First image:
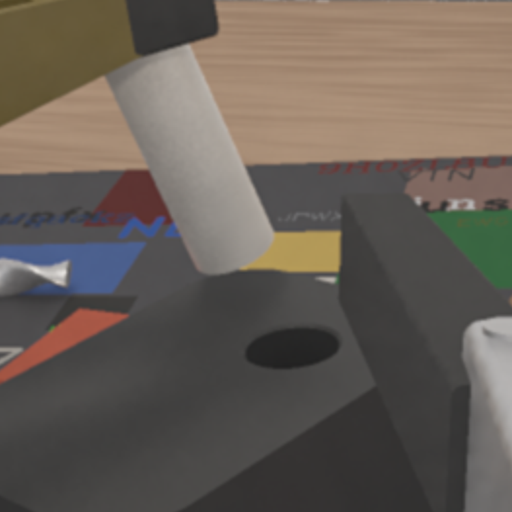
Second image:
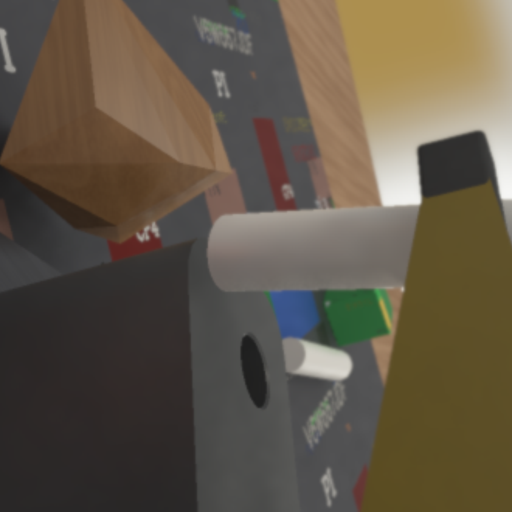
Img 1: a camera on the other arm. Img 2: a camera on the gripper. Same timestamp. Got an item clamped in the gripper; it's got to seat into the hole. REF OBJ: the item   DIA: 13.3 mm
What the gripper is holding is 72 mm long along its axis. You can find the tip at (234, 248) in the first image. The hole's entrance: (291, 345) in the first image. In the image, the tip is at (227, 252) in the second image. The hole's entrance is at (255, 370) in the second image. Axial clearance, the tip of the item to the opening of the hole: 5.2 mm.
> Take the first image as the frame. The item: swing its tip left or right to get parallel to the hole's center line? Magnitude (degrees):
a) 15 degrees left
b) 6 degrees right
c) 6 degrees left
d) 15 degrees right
a
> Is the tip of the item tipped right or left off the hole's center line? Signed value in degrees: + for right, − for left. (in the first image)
15
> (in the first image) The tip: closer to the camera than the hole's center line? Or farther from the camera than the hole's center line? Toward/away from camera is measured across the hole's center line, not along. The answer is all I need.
farther
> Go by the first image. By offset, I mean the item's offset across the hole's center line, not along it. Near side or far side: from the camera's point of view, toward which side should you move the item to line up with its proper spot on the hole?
Near side
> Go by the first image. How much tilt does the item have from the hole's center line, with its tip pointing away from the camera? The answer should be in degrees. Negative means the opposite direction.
7
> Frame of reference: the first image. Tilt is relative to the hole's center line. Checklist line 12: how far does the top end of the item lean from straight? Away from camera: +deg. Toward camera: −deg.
-7°
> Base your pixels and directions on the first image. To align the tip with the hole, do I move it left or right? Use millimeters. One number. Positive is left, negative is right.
-6.7
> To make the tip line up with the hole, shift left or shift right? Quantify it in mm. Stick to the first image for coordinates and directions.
right, 6.7 mm
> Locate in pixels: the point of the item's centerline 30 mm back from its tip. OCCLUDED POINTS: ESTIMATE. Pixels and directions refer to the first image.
(158, 86)
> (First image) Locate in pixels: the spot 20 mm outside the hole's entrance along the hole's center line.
(276, 215)
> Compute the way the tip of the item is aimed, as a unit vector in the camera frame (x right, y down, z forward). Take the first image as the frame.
[0.40, 0.81, 0.43]
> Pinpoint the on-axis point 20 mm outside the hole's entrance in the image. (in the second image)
(356, 345)
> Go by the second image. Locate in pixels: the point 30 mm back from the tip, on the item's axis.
(387, 246)
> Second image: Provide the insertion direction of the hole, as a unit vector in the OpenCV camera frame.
[-0.95, 0.28, 0.16]
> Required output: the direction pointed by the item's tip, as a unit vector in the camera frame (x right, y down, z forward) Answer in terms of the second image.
[-0.92, 0.10, 0.38]
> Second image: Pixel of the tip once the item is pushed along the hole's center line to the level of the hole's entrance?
(200, 260)
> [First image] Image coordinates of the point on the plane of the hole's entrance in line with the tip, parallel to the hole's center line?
(238, 278)
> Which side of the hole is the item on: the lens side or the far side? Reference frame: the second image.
the lens side
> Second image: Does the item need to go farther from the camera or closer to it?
Farther from the camera, by 15.7 mm.
